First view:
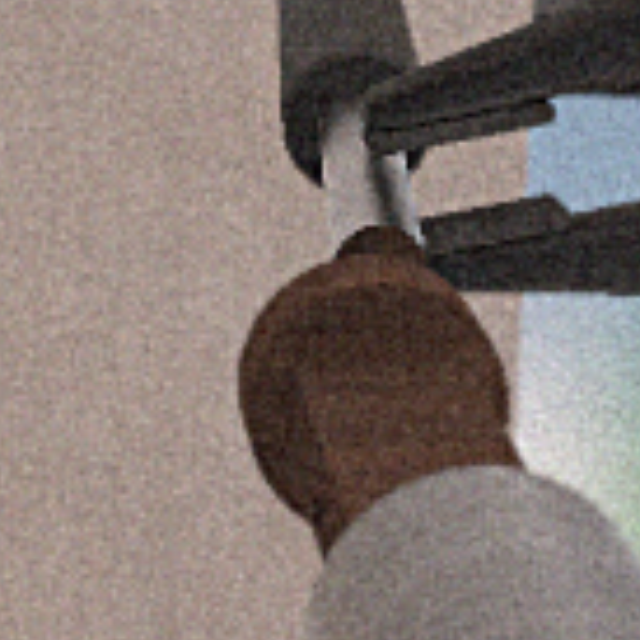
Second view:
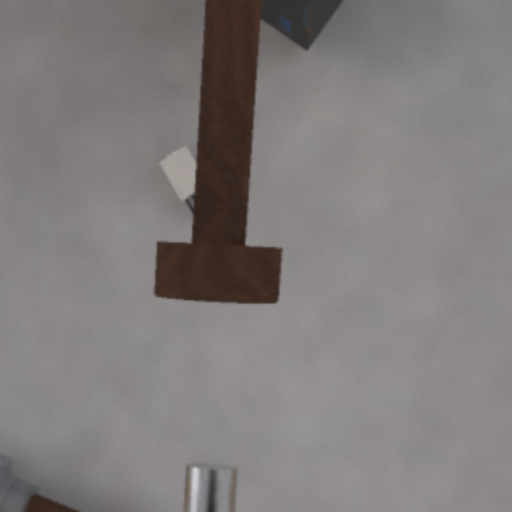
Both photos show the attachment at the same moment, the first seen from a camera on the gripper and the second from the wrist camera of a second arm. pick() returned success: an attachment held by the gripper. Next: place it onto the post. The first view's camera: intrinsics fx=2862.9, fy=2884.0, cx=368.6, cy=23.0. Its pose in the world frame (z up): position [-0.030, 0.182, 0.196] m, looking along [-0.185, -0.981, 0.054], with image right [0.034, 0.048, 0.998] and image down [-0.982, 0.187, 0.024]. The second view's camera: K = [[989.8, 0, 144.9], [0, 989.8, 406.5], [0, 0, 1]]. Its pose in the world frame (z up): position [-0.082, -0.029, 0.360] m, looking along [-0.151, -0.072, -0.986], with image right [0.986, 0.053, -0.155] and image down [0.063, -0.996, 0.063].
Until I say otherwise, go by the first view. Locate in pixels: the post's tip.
(380, 271)
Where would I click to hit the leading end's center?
(364, 378)
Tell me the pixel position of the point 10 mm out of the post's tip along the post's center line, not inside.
(385, 305)
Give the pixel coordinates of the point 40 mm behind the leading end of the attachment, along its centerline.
(450, 574)
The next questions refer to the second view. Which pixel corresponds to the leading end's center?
(216, 299)
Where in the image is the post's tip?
(212, 466)
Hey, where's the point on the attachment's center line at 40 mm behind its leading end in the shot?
(233, 26)
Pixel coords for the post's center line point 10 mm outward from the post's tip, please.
(215, 400)
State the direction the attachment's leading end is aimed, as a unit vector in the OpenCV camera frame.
[-0.05, 0.99, 0.16]
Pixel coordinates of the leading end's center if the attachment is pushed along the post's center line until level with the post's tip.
(206, 464)
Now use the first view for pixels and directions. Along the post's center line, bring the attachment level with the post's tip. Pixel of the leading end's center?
(352, 283)
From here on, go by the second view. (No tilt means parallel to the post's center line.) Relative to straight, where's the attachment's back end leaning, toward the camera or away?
It's leaning toward the camera.
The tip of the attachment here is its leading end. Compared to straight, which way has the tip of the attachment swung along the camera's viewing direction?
Away from the camera
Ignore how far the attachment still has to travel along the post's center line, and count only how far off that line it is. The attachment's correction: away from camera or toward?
Toward the camera.
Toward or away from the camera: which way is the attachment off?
Away from the camera
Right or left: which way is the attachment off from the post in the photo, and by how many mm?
Left, 1 mm
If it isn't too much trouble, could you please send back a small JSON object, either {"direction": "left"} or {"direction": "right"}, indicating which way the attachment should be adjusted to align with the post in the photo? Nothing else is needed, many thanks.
{"direction": "right"}
